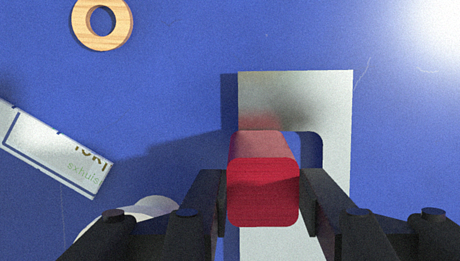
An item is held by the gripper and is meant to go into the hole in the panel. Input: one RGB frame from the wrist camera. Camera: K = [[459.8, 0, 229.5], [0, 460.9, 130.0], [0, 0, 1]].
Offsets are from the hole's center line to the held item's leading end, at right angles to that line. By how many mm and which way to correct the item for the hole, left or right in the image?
13.8 mm right
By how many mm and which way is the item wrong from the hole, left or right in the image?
13.8 mm left
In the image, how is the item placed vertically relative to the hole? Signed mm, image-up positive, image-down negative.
+2.1 mm
